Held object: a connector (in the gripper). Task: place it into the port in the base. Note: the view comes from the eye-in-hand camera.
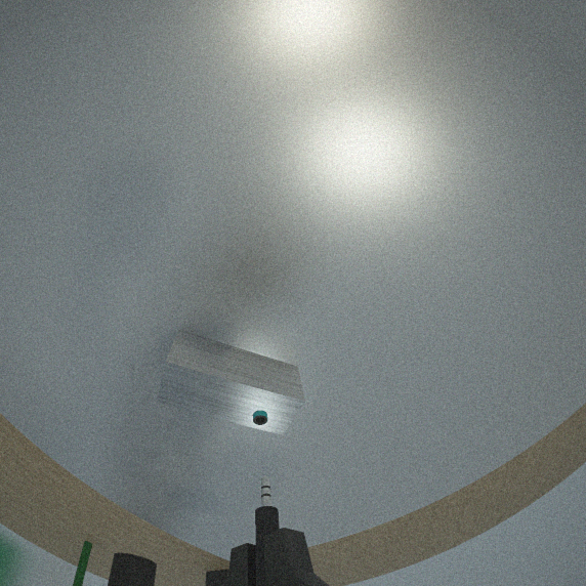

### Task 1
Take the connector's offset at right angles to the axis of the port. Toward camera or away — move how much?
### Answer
3 mm away from the camera.
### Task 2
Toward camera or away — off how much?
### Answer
3 mm toward the camera.
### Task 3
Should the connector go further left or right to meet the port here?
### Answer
left
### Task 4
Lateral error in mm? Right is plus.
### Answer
1 mm
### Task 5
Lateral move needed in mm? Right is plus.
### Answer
-1 mm
